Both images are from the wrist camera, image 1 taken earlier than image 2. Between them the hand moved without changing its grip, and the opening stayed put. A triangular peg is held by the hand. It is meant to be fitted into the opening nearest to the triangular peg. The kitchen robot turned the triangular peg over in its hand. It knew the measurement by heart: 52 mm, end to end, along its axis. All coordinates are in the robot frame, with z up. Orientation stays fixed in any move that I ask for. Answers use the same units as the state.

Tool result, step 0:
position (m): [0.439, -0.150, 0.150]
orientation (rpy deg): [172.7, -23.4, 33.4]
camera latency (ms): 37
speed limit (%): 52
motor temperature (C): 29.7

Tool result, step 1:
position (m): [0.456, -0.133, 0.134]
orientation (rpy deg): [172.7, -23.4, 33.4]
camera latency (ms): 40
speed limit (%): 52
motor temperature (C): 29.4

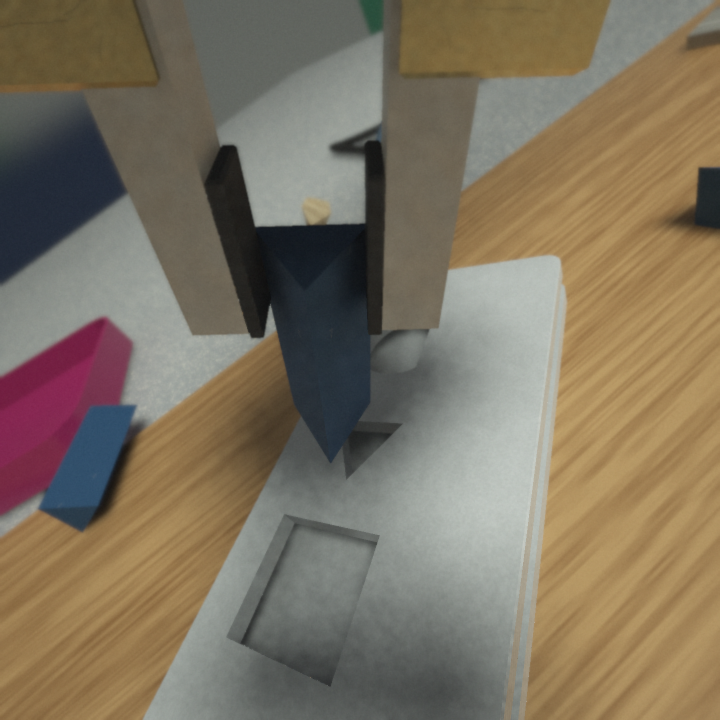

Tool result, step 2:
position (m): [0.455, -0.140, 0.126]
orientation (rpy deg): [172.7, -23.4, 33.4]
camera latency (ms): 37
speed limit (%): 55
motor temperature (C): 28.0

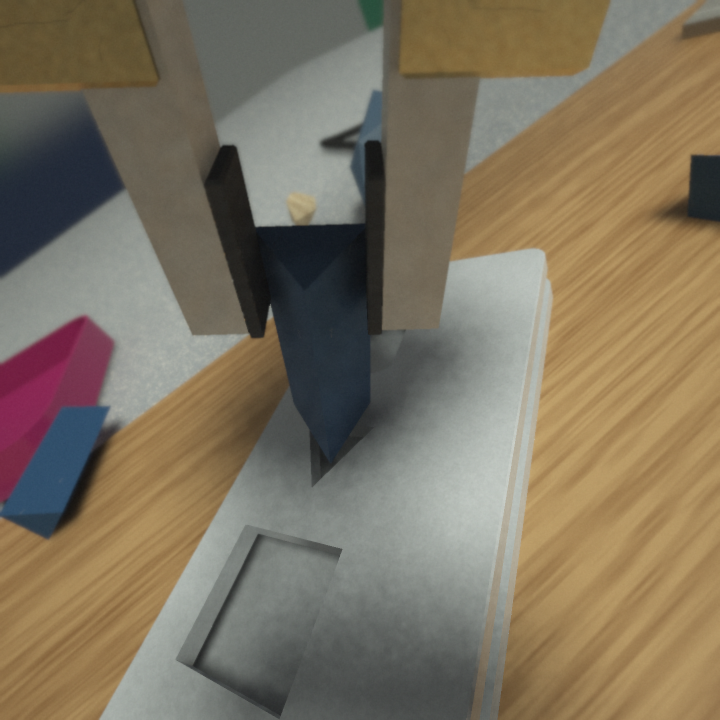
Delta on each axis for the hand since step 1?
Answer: [-0.001, -0.007, -0.008]

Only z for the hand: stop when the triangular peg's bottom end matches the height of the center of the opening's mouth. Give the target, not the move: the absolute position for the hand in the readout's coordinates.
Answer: [0.455, -0.140, 0.123]

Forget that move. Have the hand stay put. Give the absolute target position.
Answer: [0.455, -0.140, 0.126]
